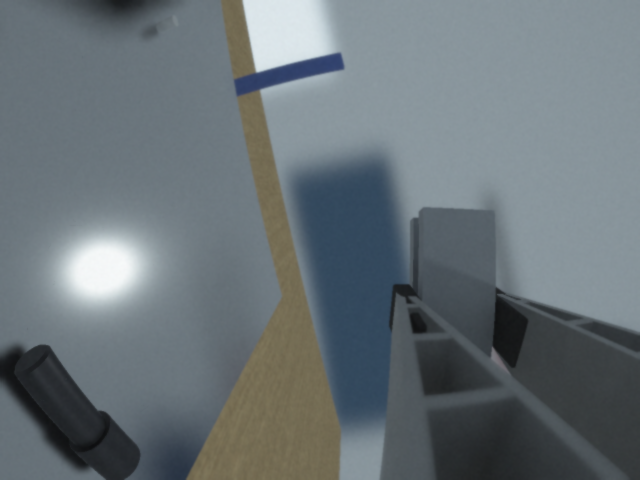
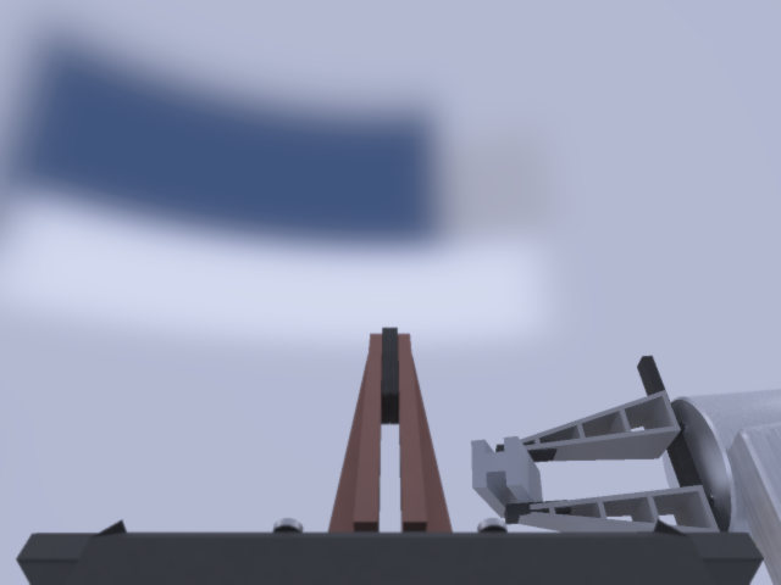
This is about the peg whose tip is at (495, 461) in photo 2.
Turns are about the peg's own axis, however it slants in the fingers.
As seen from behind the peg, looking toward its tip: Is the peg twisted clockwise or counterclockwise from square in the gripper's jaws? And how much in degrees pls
counterclockwise, 6 degrees

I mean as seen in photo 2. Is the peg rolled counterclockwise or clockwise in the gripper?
clockwise

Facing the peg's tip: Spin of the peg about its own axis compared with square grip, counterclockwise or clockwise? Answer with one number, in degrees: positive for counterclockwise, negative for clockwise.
-6

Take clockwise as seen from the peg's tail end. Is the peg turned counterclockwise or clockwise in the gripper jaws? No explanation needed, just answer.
counterclockwise
